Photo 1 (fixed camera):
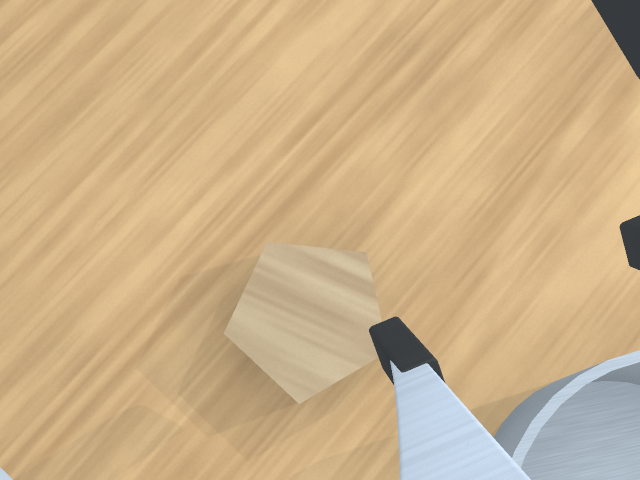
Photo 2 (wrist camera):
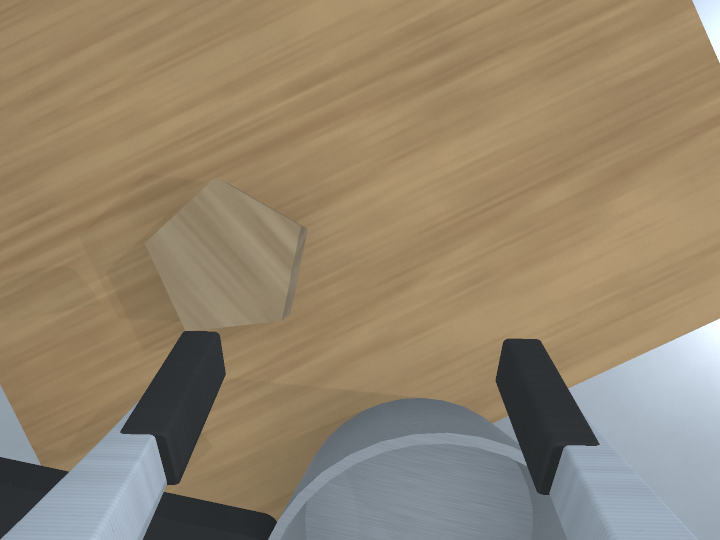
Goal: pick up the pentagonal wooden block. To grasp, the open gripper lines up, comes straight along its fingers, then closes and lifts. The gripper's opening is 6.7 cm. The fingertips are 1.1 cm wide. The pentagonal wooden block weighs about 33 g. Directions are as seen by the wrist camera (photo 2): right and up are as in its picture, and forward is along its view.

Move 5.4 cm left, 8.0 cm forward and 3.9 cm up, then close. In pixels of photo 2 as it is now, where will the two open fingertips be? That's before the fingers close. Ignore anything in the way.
[152, 227] and [311, 230]

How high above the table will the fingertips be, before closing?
0.8 cm

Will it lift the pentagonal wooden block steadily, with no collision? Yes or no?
Yes
